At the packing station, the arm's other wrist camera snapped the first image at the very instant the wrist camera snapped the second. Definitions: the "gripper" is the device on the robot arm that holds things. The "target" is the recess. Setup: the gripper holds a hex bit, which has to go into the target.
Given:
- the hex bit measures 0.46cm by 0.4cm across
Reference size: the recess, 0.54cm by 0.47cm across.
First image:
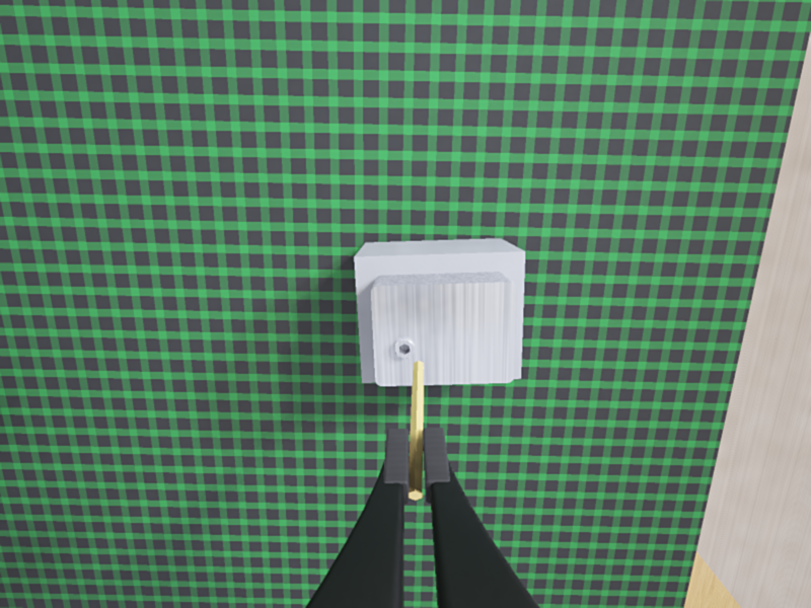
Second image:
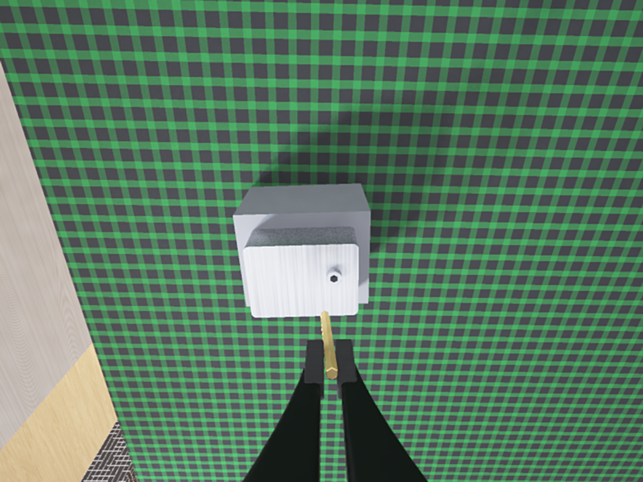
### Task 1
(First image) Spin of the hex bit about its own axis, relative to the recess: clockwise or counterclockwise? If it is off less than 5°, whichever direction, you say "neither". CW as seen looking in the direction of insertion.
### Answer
neither
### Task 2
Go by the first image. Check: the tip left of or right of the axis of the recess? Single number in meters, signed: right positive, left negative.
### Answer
0.006
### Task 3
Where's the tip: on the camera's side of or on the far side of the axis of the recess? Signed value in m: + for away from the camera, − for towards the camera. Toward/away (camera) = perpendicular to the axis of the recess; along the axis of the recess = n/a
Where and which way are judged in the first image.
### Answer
-0.004
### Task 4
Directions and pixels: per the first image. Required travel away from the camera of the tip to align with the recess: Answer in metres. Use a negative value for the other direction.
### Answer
0.004
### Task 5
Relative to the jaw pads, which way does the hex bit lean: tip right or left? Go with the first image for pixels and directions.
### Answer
Right
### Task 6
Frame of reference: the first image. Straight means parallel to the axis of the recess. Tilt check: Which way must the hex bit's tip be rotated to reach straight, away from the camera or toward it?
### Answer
The tip must be rotated 16° away from the camera.
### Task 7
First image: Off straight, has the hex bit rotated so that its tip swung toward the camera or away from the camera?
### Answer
Toward the camera
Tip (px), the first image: (418, 364)
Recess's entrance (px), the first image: (404, 349)
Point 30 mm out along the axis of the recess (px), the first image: (404, 376)
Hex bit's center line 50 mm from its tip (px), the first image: (415, 472)
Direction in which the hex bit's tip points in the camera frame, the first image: [0.04, -0.51, 0.86]
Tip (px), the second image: (324, 314)
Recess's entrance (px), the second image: (333, 278)
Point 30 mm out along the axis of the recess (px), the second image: (335, 310)
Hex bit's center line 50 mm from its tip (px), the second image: (330, 362)
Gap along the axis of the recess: 0.028 m
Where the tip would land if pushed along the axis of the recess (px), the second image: (324, 284)
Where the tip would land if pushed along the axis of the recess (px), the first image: (416, 341)
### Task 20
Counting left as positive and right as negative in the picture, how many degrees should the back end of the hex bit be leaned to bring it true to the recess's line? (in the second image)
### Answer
3°
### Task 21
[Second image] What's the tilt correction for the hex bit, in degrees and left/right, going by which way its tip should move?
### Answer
3° right
